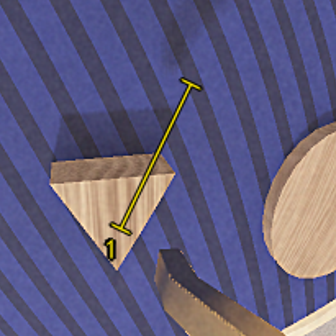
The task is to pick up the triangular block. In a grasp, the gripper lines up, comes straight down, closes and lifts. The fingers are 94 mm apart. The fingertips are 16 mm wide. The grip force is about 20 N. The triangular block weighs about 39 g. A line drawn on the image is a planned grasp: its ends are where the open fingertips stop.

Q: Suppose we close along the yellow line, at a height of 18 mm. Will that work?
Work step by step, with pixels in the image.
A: Open fingertips: [120, 228] and [190, 84]
Way in: a finger hits the triangular block at [112, 238].
Answer: No.
